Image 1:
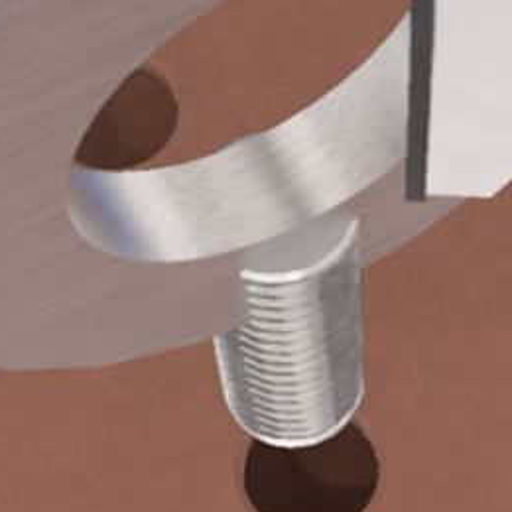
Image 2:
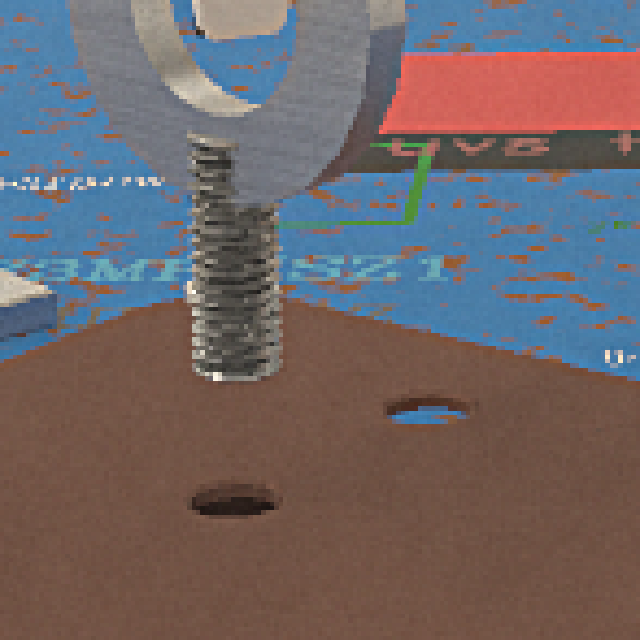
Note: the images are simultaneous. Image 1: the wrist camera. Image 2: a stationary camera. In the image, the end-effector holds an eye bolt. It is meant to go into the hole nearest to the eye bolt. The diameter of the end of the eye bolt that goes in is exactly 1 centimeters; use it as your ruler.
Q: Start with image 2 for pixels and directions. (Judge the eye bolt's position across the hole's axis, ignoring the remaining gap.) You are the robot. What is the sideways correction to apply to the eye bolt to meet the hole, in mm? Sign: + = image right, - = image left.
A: -1.0 mm
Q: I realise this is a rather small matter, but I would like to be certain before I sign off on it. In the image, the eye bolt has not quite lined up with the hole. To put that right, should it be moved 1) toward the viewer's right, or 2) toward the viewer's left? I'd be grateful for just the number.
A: 2
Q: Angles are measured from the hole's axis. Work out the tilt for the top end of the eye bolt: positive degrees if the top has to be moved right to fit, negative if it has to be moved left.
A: -2°
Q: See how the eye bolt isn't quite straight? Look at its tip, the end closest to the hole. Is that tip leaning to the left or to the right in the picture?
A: Left
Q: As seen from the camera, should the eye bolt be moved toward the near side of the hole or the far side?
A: near
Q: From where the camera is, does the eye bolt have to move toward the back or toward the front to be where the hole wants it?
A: front
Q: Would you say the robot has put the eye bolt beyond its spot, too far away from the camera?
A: Yes
